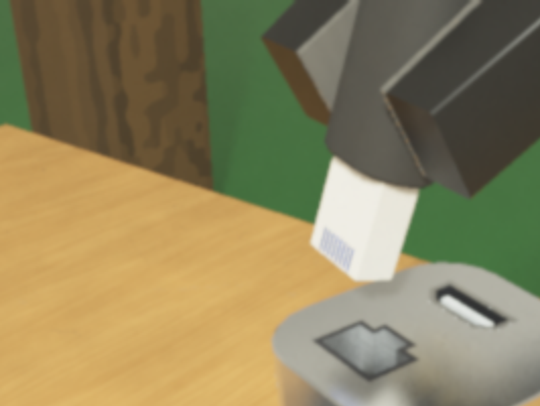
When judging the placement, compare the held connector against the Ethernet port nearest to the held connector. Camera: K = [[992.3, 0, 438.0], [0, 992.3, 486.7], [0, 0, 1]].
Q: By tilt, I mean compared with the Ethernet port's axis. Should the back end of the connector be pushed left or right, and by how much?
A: Left, 18°
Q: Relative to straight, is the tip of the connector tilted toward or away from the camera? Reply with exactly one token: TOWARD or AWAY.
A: TOWARD
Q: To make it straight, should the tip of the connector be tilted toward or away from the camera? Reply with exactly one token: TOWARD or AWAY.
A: AWAY
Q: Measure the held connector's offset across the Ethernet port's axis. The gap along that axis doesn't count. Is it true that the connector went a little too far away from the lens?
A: Yes
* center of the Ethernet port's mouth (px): [365, 350]
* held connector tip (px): [350, 262]
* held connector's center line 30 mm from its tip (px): [409, 55]
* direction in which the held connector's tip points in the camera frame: [-0.31, 0.80, 0.52]
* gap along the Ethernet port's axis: 10.9 mm
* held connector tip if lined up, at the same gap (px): [362, 285]
